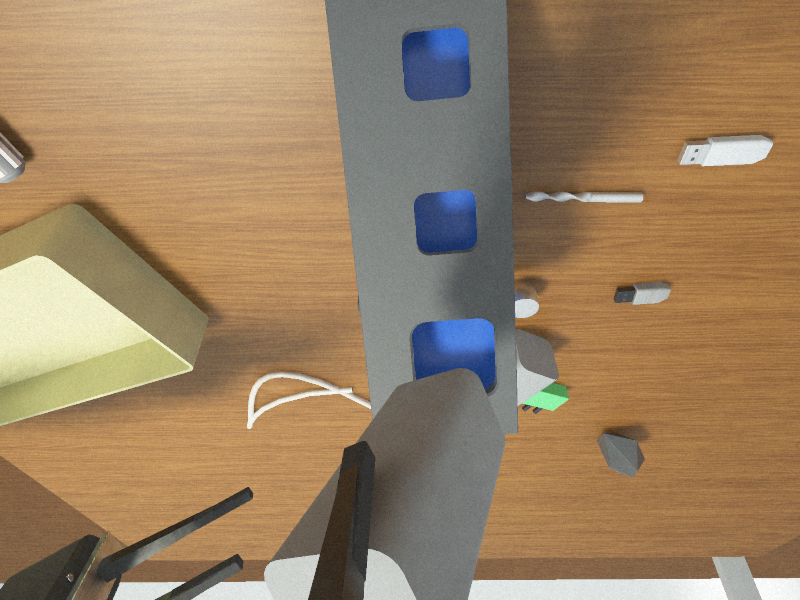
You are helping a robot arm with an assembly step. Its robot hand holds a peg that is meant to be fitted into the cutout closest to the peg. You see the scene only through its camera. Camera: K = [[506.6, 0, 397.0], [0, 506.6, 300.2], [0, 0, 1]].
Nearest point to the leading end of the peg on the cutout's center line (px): [461, 403]
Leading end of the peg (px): [447, 419]
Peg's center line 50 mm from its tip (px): [409, 500]
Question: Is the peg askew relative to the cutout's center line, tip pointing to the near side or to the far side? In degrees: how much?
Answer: 0.0 degrees
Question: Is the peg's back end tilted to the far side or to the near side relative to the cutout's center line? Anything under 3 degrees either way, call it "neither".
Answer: neither
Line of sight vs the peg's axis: 33.4 degrees
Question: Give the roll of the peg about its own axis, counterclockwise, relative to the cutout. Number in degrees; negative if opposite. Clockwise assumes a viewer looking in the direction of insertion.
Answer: 19.7
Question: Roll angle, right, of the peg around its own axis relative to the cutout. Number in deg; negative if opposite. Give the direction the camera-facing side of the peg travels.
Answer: -19.7
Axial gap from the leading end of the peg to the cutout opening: 44.0 mm
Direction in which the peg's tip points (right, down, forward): [0.32, -0.30, 0.90]
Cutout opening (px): [454, 360]
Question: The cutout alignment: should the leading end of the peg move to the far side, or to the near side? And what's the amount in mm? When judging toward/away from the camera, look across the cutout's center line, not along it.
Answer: Near side, 6.3 mm
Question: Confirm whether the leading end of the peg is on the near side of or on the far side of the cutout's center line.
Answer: Far side
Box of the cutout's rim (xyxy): [410, 318, 498, 399]
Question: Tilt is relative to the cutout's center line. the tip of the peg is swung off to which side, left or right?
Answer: right
